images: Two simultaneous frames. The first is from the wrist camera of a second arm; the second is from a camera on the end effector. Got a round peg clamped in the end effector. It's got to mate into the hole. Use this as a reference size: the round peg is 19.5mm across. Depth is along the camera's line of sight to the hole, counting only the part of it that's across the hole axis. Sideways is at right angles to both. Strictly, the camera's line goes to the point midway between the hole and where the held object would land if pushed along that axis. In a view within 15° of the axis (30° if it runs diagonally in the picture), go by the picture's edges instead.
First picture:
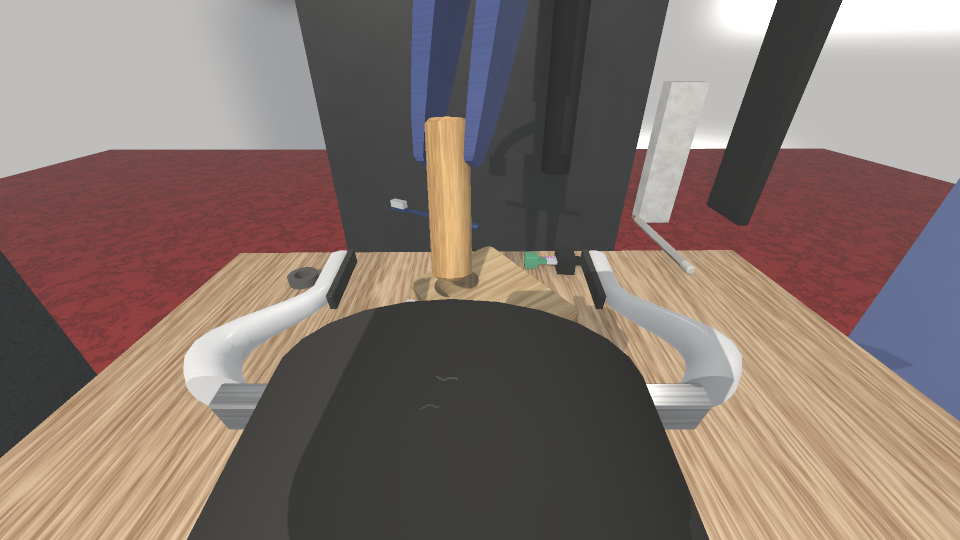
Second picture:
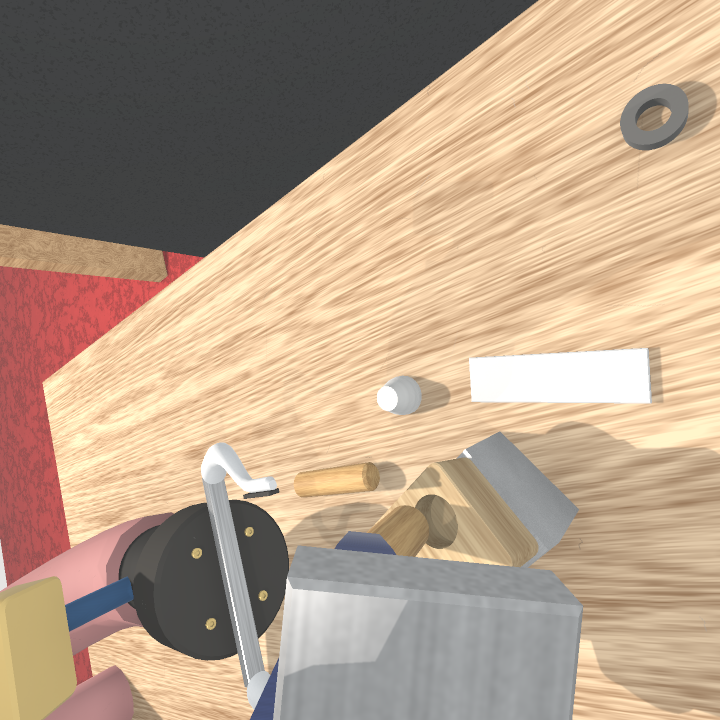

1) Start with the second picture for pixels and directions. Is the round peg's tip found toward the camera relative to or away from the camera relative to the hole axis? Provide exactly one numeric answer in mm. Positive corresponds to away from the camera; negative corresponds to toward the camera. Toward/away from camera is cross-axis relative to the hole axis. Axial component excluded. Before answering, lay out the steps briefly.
The second picture: tip at (408, 526), hole at (434, 521)
The first picture: tip at (452, 275), hole at (456, 282)
Let g be the gap along the axis, d the offset away from the second picture's camera, and s the offset downward in the second picture
s ≈ -1.5 mm
In the second picture it looks 11.6 mm out along the axis: 0.59 g + 0.81 d = 11.6
In the first picture it looks 3.8 mm out along the axis: 0.8 g - 0.6 d + 0.01 s = 3.8
Solving: g = 10.0 mm, d = 7.0 mm
So: 7.0
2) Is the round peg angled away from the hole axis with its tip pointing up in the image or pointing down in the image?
Up
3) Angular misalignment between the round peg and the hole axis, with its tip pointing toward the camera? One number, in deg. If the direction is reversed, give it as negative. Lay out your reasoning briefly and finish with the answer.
Tip at (408, 526)
20 mm back along its center line: (394, 541)
If it were straight, that would be at (379, 536)
The difference has a component of 10.6 px toward the camera
At about 1.83 px/mm, that's 10.6 / 1.83 = 5.8 mm
Its tail end leans asin(5.8 / 20) = 17° that way, so its tip points away from the camera
So: -17
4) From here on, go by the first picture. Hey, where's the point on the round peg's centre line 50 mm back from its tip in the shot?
(448, 169)
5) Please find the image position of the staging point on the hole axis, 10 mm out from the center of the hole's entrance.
(453, 267)
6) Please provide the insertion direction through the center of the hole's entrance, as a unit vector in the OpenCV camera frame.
[0.14, 0.80, 0.58]
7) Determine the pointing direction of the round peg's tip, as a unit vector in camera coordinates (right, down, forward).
[0.01, 0.96, 0.30]
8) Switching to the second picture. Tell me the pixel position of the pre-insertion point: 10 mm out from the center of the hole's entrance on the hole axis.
(421, 525)
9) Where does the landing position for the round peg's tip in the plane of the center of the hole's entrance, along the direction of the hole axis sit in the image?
(421, 521)
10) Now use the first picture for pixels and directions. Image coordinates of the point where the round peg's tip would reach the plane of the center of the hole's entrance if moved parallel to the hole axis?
(455, 291)
